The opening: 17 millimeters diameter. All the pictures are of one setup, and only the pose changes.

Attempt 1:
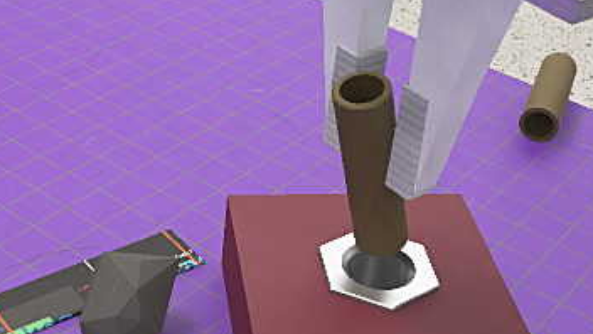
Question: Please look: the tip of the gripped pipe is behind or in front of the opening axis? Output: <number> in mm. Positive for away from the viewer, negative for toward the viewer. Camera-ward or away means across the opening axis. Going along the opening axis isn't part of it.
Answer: 6.2
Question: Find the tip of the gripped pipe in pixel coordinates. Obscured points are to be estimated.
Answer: (381,236)
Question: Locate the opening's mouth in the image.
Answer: (378,265)
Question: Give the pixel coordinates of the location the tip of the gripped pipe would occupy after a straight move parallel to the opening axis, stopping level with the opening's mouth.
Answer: (378,251)

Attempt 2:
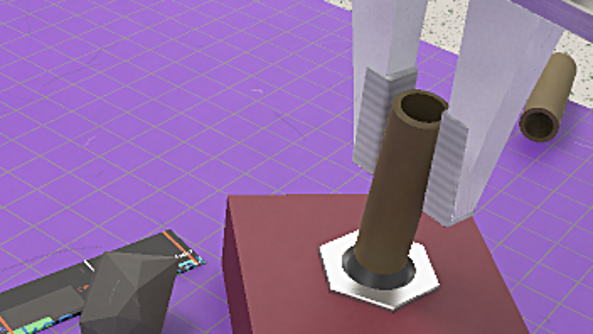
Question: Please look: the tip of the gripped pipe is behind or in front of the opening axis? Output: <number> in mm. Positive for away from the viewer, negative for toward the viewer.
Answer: 3.3
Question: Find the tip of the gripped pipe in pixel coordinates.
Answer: (380,254)
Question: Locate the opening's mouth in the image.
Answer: (378,265)
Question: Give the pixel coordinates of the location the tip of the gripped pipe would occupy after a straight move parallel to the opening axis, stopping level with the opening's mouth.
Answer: (379,257)

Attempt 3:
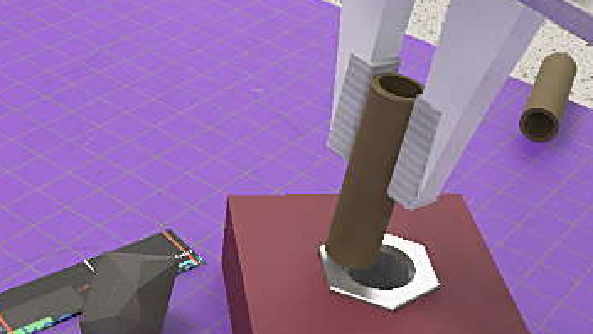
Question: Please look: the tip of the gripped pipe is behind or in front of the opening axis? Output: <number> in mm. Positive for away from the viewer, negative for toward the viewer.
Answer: 2.3
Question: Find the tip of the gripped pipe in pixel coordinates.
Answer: (351,252)
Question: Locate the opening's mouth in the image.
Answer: (378,265)
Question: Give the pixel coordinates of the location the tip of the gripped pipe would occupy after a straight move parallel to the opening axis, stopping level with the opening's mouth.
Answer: (350,254)

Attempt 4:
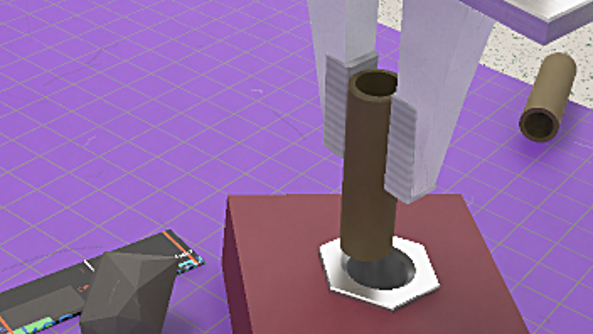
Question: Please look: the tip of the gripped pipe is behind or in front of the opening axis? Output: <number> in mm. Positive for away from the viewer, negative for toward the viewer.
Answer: 5.1
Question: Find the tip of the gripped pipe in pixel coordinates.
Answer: (366,243)
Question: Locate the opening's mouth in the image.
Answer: (378,265)
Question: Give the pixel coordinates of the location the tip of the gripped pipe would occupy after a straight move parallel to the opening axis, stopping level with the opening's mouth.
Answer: (364,250)

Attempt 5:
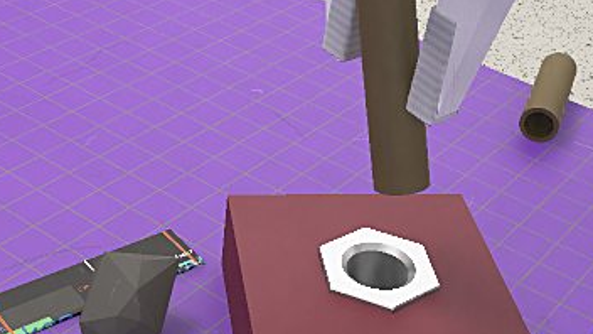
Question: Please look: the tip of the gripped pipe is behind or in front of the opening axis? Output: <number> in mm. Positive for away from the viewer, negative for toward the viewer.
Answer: 3.2
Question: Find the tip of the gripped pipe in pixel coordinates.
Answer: (401,185)
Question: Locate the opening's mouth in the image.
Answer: (378,265)
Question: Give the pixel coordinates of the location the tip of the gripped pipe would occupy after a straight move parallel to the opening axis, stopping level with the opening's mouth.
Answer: (387,259)

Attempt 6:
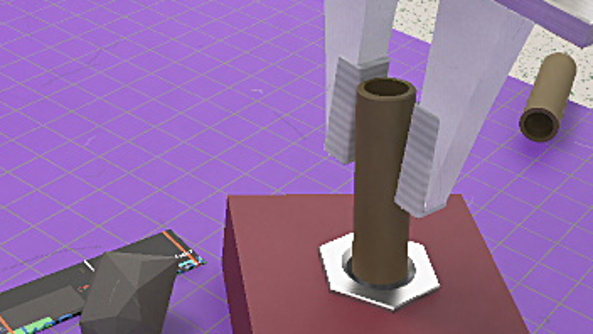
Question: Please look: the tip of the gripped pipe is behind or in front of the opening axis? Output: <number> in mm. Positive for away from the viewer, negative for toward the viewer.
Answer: -4.7
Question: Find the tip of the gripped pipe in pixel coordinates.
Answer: (379,269)
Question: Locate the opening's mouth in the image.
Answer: (378,265)
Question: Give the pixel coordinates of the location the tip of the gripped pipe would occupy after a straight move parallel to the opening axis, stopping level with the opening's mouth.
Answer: (378,276)

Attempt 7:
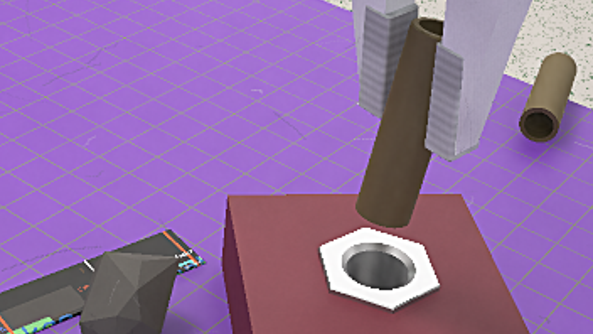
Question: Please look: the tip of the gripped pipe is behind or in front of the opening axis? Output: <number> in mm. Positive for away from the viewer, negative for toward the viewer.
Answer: -1.5
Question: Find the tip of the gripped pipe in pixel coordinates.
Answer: (382,212)
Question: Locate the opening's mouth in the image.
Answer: (378,265)
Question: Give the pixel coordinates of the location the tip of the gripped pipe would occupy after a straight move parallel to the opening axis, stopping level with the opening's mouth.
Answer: (372,267)

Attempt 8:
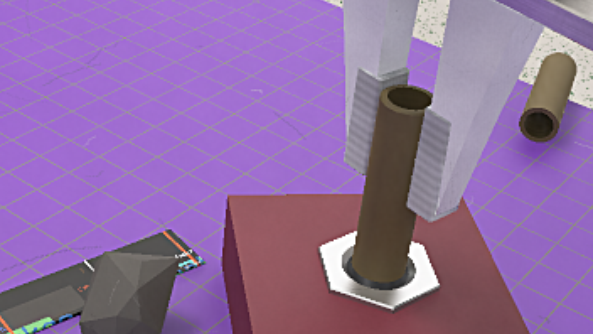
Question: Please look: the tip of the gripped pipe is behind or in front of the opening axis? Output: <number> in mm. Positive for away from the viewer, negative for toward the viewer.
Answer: 0.0
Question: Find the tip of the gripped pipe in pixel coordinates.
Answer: (378,264)
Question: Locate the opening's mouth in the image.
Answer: (378,265)
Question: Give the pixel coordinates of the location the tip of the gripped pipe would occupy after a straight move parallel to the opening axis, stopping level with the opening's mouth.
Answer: (378,265)
